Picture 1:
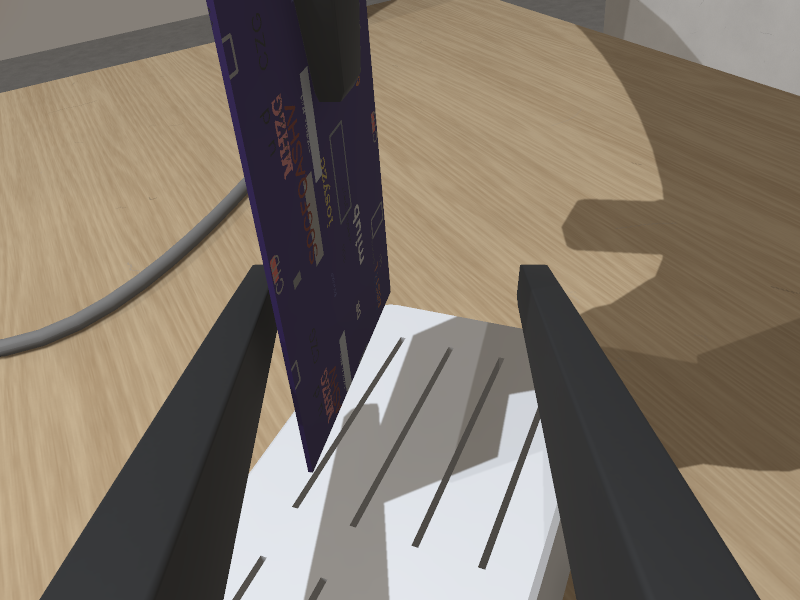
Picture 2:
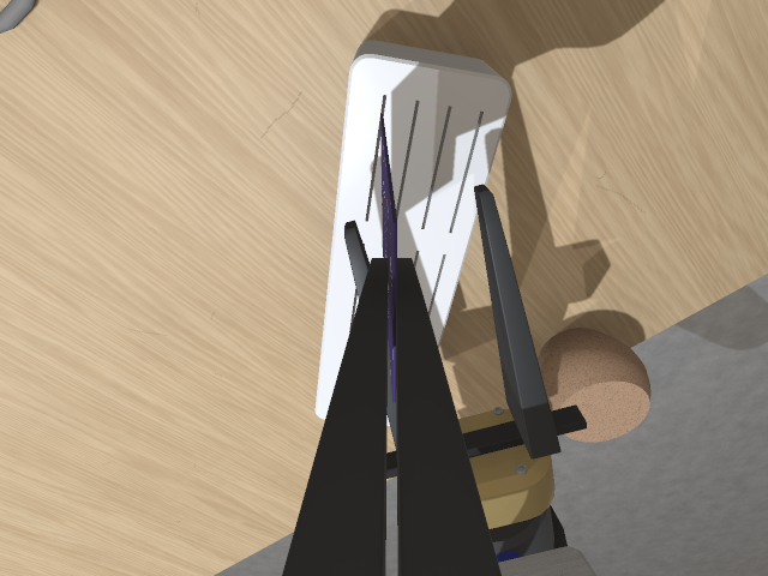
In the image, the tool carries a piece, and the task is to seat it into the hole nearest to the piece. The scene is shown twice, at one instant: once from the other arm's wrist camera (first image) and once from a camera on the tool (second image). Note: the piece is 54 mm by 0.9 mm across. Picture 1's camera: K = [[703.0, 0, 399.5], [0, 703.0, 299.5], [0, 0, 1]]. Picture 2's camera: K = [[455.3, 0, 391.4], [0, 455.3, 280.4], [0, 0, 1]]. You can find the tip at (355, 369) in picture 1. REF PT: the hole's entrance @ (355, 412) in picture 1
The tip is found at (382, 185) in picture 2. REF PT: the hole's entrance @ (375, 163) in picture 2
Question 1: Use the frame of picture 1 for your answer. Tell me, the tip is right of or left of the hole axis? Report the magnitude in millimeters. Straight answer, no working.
right, 1.6 mm

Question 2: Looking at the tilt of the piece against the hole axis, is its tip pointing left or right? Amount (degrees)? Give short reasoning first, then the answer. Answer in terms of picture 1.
Tip at (355, 369)
50 mm back along its center line: (325, 147)
If it were straight, that would be at (314, 146)
The difference has a component of 10.1 px right
At about 6.11 px/mm, that's 10.1 / 6.11 = 1.7 mm
Its tail end leans asin(1.7 / 50) = 2° that way, so its tip points left
Answer: left, 2°

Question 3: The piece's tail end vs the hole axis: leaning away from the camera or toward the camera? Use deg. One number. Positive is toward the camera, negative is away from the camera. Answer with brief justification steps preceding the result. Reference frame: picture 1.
Tip at (355, 369)
50 mm back along its center line: (325, 147)
If it were straight, that would be at (314, 146)
The difference has a component of 2.6 px toward the camera
At about 2.51 px/mm, that's 2.6 / 2.51 = 1.0 mm
Its tail end leans asin(1.0 / 50) = 1° that way, so its tip points away from the camera
Answer: 1

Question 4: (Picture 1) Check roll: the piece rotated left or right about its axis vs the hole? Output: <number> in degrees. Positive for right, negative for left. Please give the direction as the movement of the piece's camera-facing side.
9

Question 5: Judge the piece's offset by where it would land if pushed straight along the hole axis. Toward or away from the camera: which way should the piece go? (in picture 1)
Away from the camera

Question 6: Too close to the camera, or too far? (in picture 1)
Too close.
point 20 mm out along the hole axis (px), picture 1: (342, 345)
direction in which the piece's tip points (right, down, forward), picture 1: [0.06, 0.79, 0.61]
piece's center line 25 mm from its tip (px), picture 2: (385, 212)
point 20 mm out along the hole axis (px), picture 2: (374, 180)
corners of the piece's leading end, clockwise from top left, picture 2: (380, 117), (383, 117), (384, 242), (382, 242)
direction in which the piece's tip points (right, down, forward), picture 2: [-0.05, -0.56, 0.83]
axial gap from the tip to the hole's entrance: 16.3 mm
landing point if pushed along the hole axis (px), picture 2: (382, 170)
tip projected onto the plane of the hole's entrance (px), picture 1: (365, 424)

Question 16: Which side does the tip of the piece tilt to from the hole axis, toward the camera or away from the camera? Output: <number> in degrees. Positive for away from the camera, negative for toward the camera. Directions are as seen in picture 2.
0

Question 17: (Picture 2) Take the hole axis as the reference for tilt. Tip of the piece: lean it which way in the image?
Right

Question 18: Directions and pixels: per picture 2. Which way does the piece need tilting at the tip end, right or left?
Right
